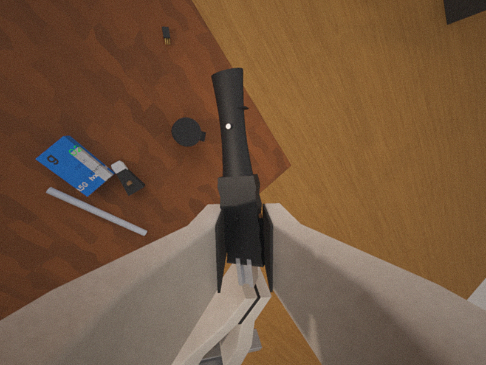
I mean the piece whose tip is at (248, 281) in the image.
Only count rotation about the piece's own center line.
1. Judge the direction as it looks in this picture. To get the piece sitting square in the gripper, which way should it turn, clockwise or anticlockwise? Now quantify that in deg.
21.4° anticlockwise
